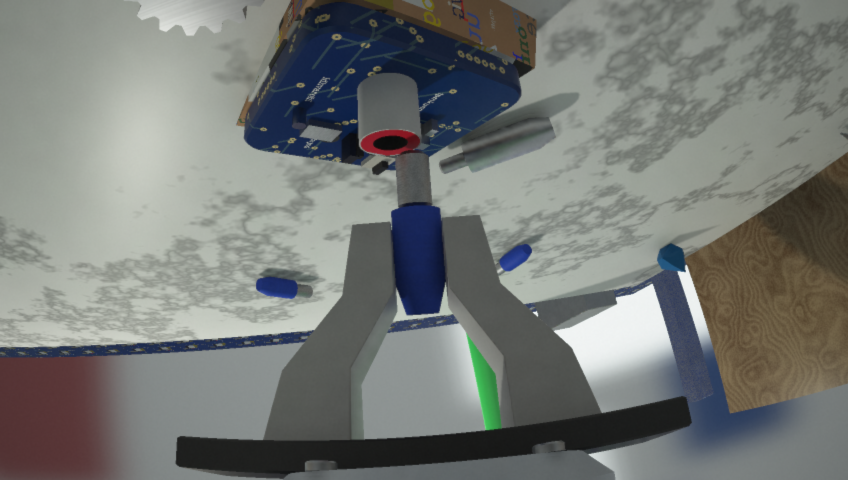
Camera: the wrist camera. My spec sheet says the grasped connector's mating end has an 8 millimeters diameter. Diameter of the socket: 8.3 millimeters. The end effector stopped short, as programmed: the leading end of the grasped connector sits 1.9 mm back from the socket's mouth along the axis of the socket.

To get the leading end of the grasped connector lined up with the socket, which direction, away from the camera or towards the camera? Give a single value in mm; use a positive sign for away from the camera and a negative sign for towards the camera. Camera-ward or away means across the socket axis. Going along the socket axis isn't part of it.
-2.7

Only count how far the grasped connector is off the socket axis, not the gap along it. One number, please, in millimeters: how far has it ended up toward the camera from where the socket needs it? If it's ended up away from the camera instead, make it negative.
-2.7 mm

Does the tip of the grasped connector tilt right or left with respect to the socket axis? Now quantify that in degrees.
0°

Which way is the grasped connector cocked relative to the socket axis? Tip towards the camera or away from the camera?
towards

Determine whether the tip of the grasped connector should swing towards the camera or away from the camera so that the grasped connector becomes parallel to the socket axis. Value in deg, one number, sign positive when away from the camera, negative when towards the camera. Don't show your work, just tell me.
5

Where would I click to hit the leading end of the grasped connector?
(411, 153)

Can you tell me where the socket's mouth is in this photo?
(390, 143)

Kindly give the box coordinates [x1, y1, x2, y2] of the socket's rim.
[372, 135, 407, 150]

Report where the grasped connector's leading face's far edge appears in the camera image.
(411, 157)

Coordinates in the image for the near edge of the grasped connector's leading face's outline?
(411, 149)

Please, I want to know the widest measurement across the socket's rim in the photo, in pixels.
35 px

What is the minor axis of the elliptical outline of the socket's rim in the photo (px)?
15 px

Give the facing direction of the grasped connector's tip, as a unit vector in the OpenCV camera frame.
[-0.07, -0.99, 0.13]

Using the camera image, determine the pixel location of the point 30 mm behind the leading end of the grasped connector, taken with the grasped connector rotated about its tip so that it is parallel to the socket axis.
(421, 278)

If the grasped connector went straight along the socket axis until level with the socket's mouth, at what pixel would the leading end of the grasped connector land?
(411, 146)

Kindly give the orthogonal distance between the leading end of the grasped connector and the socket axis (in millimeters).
5.5 mm
